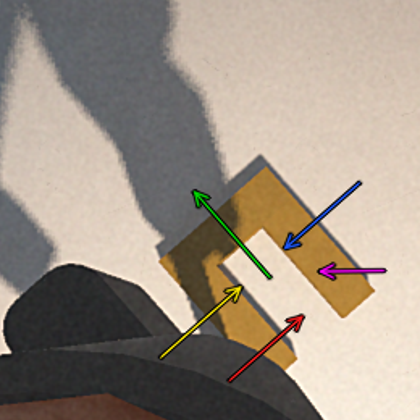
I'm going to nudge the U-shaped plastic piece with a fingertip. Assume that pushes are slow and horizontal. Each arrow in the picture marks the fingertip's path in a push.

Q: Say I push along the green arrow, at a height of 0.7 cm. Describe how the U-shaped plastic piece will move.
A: It slides along with almost no turn.
